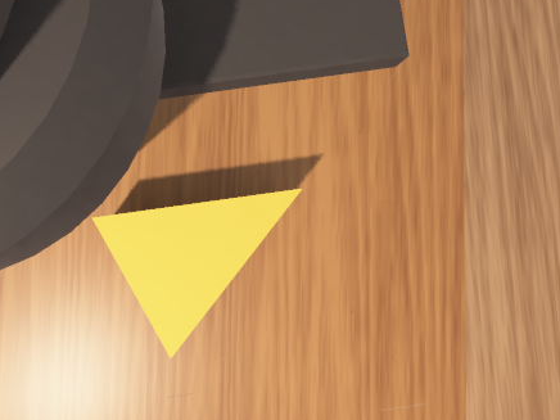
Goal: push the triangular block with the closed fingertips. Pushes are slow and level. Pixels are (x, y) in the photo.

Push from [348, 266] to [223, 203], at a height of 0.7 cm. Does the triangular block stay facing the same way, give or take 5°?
No
